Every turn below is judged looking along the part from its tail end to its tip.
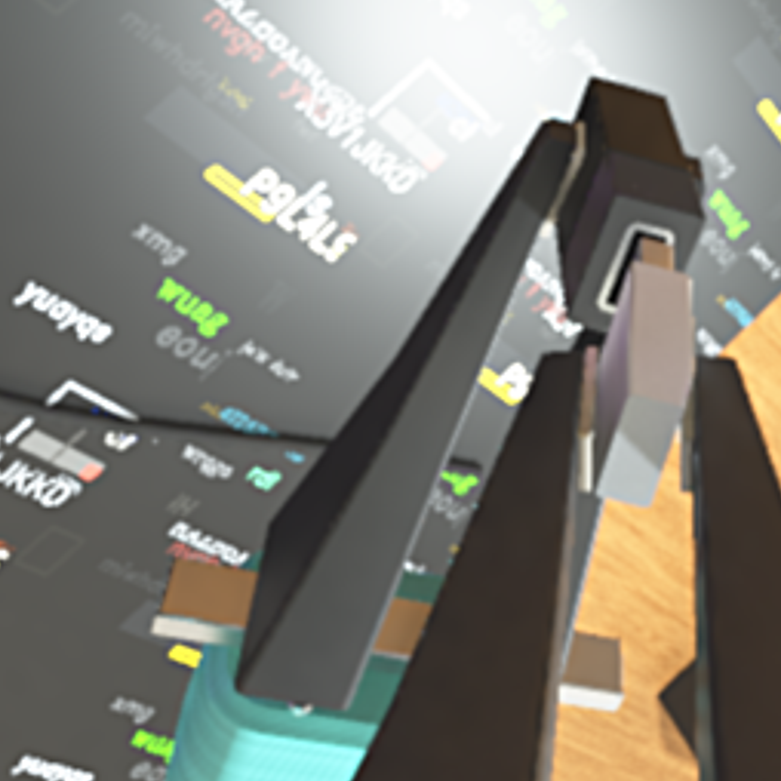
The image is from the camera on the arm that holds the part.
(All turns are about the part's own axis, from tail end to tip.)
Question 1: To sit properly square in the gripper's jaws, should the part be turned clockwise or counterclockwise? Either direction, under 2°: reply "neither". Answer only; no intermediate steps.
Counterclockwise
